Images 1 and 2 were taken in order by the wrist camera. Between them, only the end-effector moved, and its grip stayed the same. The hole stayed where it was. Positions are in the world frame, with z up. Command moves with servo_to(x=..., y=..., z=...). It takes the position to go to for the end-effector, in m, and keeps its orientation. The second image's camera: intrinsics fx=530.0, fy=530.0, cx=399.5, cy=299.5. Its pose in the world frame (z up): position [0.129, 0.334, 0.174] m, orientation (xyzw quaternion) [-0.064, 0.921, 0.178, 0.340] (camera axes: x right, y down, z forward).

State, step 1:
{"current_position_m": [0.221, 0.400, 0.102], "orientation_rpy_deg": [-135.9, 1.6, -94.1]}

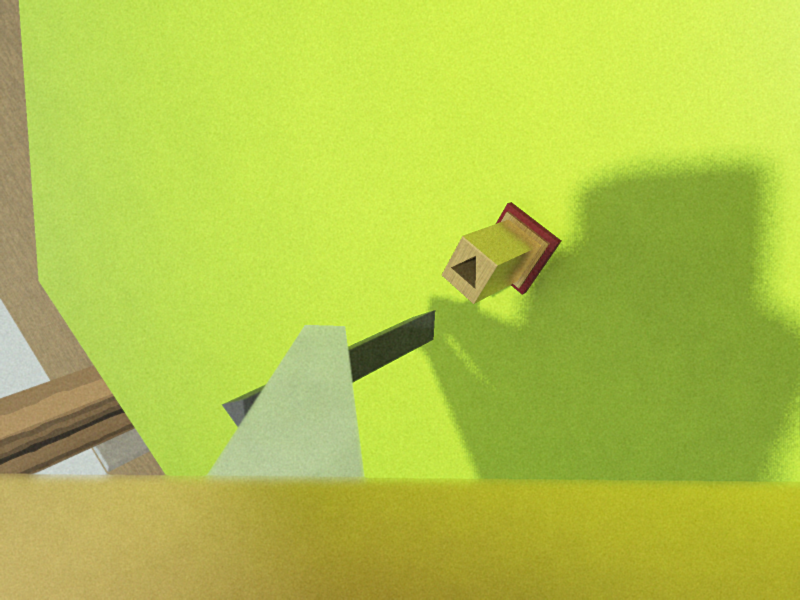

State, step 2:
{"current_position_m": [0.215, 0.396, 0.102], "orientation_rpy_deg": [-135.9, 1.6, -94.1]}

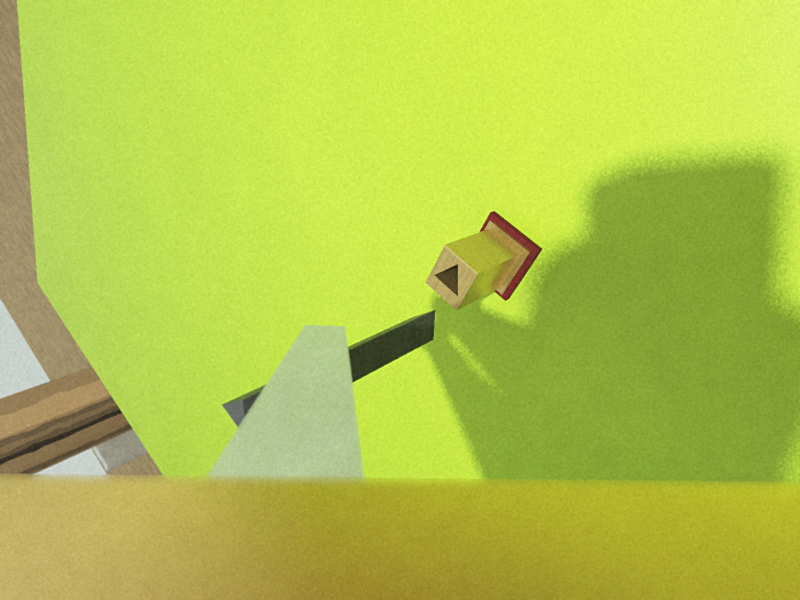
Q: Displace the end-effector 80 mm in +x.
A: servo_to(x=0.295, y=0.396, z=0.102)
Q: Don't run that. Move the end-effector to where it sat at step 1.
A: servo_to(x=0.221, y=0.400, z=0.102)
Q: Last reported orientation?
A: [-135.9, 1.6, -94.1]
